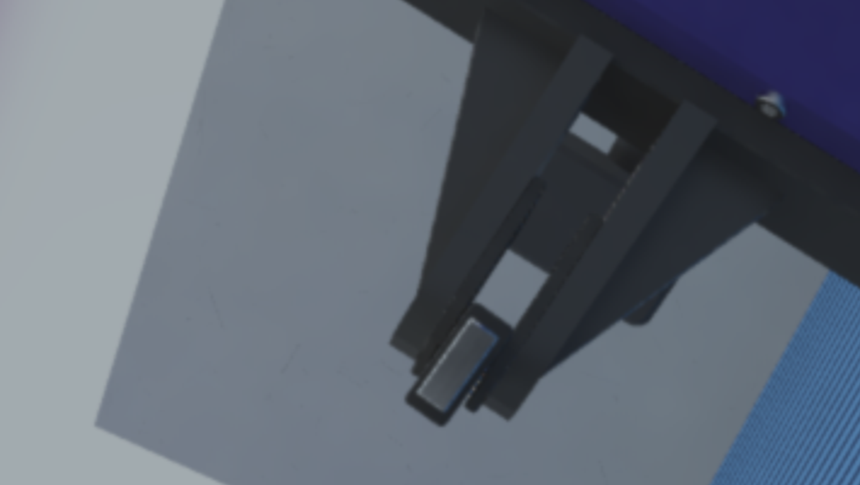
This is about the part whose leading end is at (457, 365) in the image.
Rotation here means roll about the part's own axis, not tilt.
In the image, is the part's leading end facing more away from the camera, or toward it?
toward
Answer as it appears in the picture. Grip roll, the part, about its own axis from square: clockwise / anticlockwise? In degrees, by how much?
2.7° clockwise
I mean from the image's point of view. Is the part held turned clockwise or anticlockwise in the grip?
clockwise
